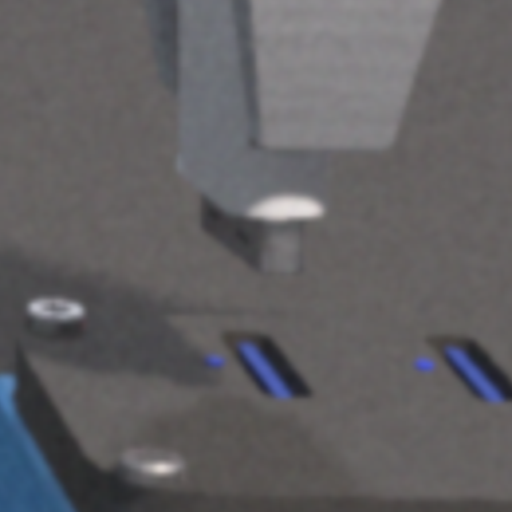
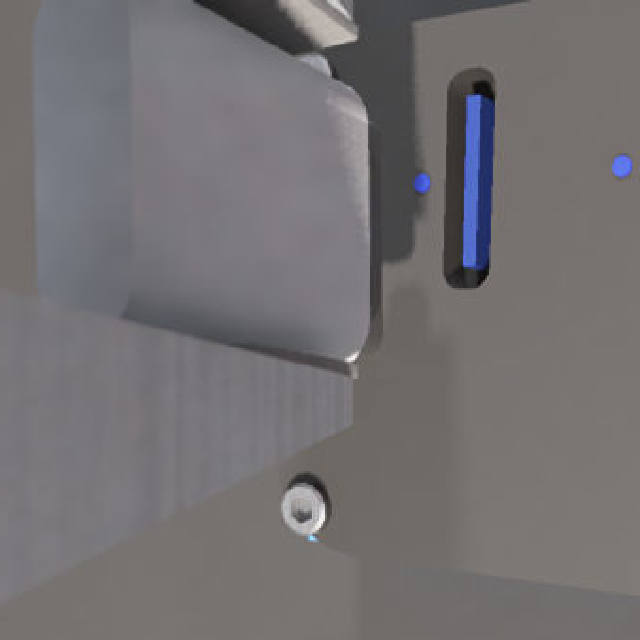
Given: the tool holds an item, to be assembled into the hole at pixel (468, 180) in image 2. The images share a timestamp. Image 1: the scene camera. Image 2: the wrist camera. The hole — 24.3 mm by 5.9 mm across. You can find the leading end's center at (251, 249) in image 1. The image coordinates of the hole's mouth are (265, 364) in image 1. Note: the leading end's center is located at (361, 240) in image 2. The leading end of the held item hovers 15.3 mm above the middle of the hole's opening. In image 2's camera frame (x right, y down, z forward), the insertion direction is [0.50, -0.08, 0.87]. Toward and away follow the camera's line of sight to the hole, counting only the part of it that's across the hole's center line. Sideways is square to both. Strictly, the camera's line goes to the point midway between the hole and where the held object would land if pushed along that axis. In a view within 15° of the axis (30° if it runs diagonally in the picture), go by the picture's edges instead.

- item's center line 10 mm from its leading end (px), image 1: (252, 158)
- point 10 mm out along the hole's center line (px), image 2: (427, 162)
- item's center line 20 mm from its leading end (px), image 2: (229, 199)
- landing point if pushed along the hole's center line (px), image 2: (430, 257)
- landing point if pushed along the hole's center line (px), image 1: (241, 386)
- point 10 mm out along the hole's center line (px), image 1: (271, 276)
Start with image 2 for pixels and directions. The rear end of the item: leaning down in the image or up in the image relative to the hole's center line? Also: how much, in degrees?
2 degrees up
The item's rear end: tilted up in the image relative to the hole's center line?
yes
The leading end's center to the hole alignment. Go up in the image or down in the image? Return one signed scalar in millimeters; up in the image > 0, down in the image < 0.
9
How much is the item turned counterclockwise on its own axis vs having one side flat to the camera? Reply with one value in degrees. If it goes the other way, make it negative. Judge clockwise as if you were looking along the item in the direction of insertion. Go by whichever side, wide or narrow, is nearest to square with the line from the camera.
21
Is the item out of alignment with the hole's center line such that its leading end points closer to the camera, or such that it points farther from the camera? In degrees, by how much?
3 degrees closer
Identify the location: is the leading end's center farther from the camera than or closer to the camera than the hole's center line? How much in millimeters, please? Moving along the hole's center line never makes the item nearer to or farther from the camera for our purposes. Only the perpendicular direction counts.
2 mm farther
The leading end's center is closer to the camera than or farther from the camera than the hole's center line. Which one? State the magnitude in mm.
2 mm farther
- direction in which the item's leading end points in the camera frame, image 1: [0.01, 0.99, 0.12]
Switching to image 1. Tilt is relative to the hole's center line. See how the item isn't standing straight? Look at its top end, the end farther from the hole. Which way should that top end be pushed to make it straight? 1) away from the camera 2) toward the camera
2
